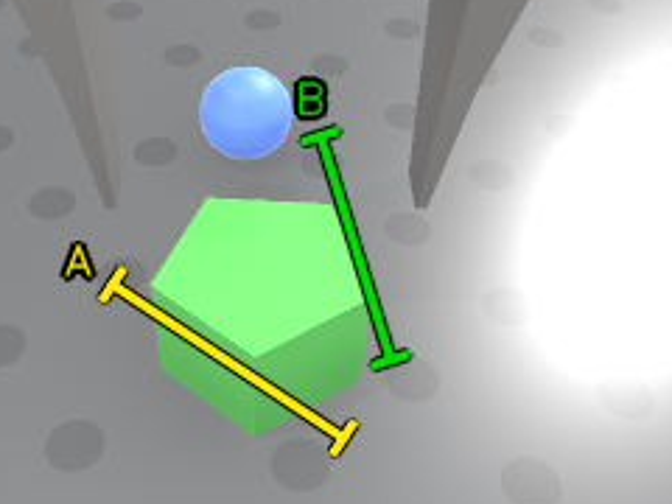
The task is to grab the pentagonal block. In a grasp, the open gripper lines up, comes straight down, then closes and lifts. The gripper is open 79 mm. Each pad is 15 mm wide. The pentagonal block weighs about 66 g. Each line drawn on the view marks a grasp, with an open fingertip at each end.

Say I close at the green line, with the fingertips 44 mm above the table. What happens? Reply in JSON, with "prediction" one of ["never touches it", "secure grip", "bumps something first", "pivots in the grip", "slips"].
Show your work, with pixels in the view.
Open fingertips: (320, 136) and (390, 359)
Way in: clear.
Between the pads: nothing. They close 8 mm short of it.
Answer: {"prediction": "never touches it"}
